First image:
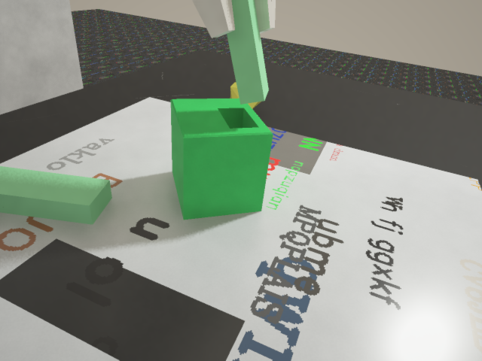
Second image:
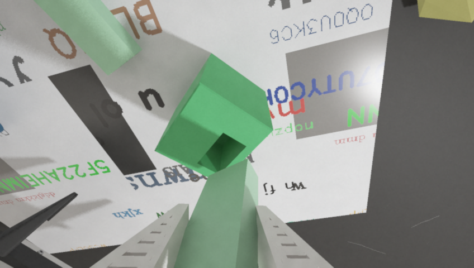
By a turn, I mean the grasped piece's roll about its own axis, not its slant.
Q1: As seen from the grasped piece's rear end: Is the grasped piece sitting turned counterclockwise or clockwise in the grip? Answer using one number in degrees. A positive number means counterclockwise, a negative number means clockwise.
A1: +31
